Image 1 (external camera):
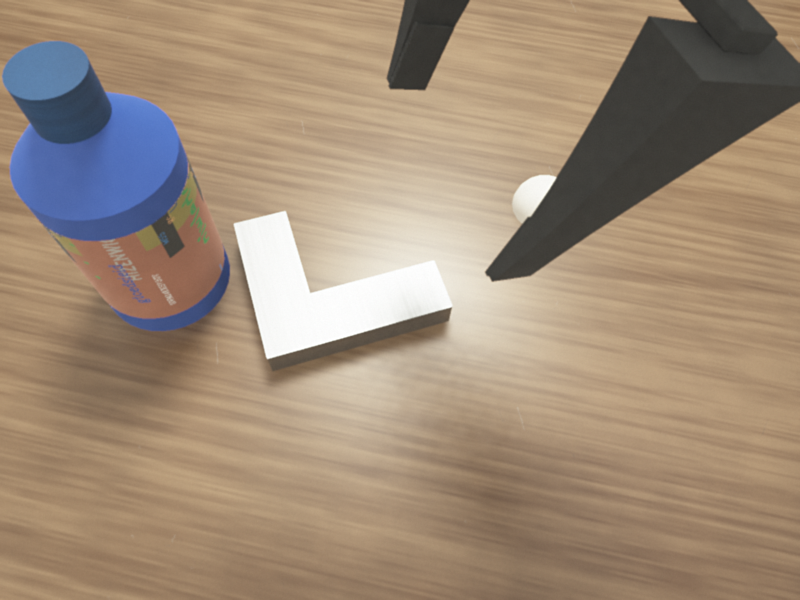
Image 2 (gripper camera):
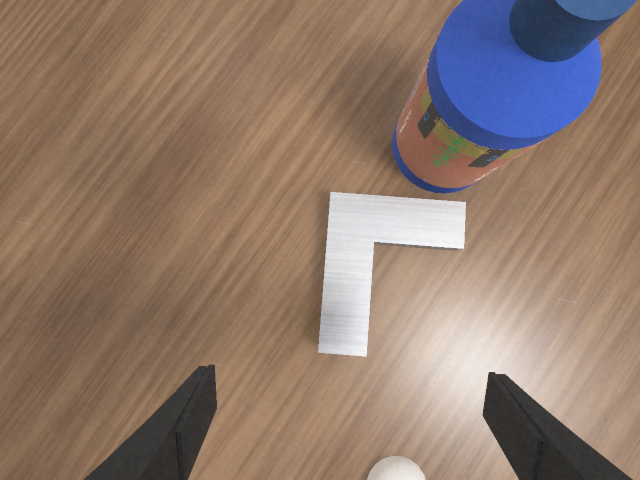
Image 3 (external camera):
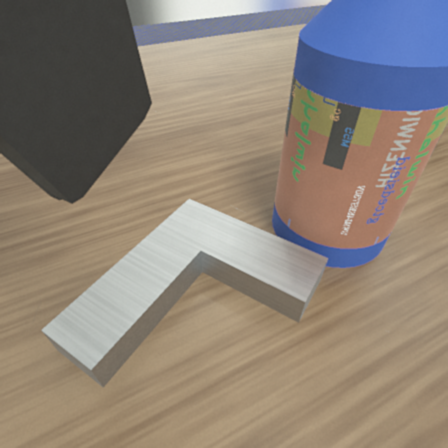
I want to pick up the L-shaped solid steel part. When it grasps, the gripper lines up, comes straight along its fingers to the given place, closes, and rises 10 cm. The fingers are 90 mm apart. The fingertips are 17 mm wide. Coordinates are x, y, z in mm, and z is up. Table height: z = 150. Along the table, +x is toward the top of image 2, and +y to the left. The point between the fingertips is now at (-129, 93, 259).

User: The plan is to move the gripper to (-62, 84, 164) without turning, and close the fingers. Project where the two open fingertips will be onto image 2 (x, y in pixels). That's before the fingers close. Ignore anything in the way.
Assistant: (278, 226) and (429, 230)

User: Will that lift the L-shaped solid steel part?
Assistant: No
